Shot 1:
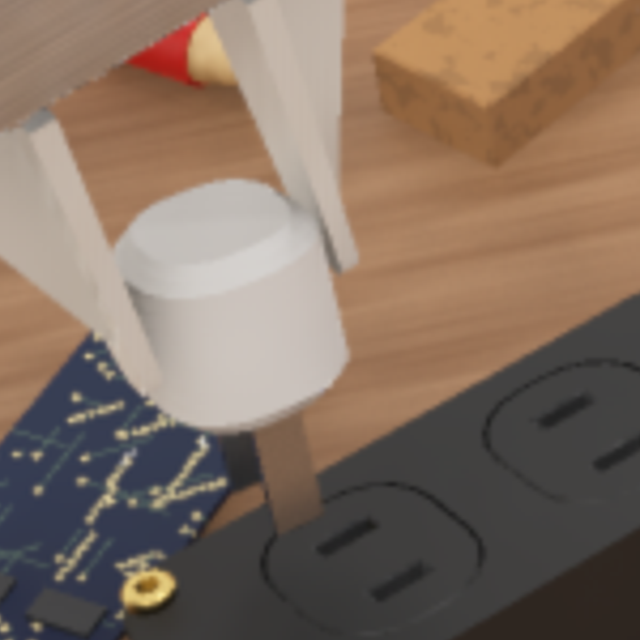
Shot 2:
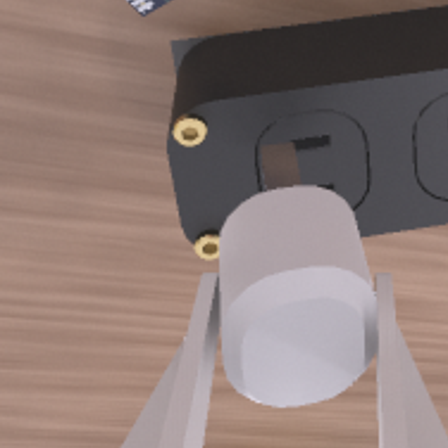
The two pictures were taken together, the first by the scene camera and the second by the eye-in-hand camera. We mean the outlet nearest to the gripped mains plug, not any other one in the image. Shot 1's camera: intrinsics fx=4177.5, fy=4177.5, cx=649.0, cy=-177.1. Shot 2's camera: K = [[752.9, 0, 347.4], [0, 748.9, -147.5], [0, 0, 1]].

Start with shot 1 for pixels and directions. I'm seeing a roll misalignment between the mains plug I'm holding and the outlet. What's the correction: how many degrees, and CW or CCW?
4° CCW
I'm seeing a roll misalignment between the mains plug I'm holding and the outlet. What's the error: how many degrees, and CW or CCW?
4° CW
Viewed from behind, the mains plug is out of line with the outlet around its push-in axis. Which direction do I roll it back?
Counterclockwise
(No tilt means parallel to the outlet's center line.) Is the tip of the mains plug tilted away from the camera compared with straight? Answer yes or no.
no
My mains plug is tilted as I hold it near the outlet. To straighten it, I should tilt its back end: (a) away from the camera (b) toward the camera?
b
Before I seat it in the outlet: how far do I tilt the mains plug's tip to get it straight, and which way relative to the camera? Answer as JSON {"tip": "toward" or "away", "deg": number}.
{"tip": "away", "deg": 5}
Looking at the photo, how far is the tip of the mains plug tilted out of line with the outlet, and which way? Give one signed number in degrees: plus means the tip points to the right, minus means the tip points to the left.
-2°
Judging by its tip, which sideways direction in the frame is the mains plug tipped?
Left
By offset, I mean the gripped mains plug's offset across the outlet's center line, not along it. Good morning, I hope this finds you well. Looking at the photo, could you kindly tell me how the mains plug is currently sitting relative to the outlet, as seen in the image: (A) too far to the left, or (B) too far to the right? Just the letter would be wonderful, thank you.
A
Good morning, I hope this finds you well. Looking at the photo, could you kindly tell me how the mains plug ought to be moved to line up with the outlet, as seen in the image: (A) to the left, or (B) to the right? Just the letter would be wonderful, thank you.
B
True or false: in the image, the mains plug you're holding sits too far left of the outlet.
True
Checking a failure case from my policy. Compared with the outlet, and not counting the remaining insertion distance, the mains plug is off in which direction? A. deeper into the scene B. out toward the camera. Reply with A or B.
A
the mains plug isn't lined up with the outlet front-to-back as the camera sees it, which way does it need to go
forward, toward the camera
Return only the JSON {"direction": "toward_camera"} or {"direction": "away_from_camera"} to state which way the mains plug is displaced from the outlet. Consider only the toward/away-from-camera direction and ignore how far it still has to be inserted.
{"direction": "away_from_camera"}
